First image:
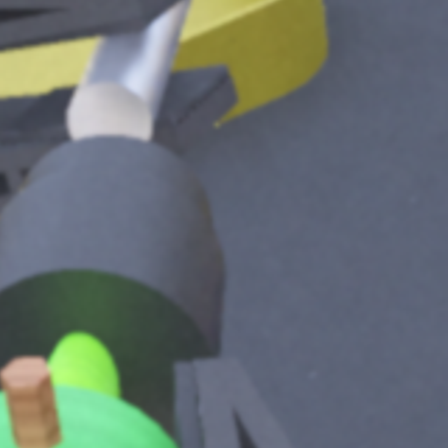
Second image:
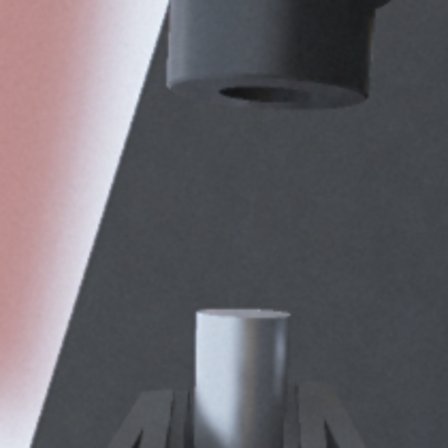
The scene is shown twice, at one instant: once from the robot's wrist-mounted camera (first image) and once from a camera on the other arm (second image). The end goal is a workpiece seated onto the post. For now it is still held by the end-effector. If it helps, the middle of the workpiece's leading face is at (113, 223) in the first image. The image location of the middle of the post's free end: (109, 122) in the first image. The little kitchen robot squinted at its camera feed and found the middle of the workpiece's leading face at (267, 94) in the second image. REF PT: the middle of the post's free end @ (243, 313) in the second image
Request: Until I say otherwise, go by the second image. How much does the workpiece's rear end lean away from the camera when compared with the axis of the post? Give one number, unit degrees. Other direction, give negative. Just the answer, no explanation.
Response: 4
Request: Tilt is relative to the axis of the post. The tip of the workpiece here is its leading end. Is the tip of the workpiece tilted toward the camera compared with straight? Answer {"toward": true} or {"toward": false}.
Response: {"toward": true}
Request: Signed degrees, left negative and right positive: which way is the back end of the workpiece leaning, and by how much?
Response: +2°
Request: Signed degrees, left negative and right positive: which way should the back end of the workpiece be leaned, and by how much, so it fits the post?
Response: -2°
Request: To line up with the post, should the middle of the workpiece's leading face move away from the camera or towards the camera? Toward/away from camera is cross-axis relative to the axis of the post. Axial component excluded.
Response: towards
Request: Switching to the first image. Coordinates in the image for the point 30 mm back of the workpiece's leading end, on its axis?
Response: (83, 392)
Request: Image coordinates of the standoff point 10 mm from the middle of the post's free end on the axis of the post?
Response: (95, 163)
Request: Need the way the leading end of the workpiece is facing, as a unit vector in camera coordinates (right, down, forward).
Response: [0.12, -0.66, 0.75]
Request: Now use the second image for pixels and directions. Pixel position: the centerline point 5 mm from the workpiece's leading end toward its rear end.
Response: (270, 43)
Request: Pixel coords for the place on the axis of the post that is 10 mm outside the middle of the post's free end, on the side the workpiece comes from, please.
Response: (246, 214)
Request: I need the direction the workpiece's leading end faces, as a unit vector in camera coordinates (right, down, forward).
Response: [-0.06, 0.98, 0.19]
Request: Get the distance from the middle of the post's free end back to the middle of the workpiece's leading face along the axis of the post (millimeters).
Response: 22.0 mm
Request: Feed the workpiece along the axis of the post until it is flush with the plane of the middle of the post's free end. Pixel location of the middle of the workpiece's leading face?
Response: (260, 310)
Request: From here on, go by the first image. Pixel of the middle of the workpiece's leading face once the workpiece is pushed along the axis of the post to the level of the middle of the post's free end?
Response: (143, 128)
